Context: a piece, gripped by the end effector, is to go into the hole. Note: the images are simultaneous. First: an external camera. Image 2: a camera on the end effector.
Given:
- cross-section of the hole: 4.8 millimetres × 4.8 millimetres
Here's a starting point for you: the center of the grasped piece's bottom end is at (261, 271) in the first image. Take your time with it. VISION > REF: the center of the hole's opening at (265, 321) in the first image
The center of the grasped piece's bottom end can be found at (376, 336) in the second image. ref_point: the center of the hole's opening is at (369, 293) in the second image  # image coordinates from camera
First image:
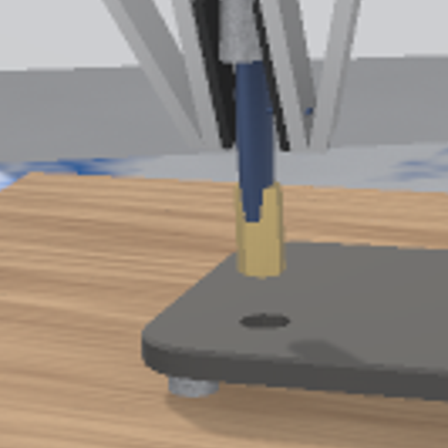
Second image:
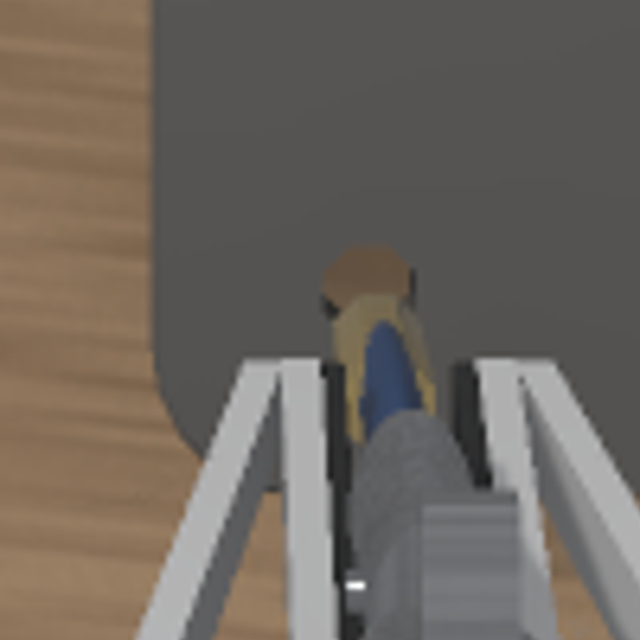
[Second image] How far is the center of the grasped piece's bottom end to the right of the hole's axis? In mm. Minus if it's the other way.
0.0

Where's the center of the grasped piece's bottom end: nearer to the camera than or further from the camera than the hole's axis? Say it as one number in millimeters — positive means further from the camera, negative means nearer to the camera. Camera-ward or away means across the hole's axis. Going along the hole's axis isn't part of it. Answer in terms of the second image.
+0.2
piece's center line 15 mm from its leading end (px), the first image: (254, 120)
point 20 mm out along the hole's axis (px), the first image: (255, 120)
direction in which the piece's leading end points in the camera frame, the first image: [0.06, 1.00, 0.08]
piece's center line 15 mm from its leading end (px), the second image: (399, 469)
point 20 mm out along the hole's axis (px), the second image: (399, 463)
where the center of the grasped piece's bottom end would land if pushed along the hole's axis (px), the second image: (369, 297)
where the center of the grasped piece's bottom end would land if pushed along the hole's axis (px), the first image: (264, 322)

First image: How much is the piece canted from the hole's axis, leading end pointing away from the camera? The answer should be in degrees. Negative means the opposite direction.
0
